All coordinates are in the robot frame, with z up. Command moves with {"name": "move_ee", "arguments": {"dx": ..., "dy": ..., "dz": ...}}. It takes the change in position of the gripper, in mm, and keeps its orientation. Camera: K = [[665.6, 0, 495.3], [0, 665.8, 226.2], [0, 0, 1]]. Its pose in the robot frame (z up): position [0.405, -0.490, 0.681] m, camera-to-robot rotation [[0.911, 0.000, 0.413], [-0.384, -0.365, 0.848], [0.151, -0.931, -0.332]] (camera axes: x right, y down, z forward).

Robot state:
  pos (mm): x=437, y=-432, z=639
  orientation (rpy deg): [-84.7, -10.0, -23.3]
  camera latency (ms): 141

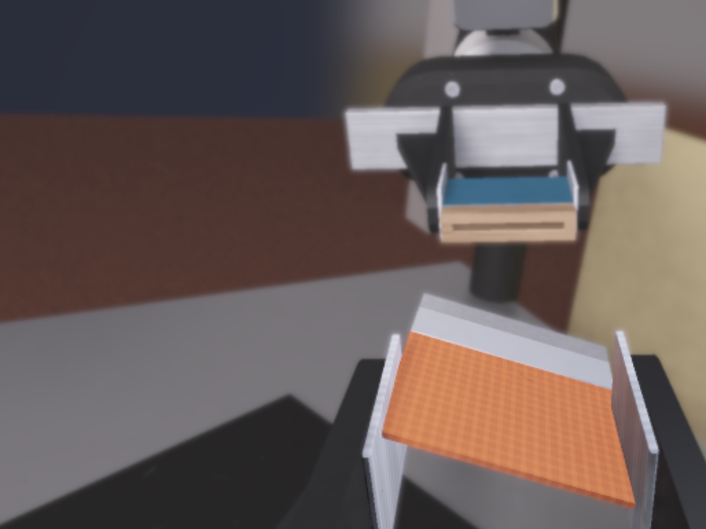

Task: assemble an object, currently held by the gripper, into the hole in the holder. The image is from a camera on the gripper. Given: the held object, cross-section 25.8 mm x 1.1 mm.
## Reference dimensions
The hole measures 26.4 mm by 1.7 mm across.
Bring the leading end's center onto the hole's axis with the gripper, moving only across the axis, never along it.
{"name": "move_ee", "arguments": {"dx": 3, "dy": 0, "dz": -17}}
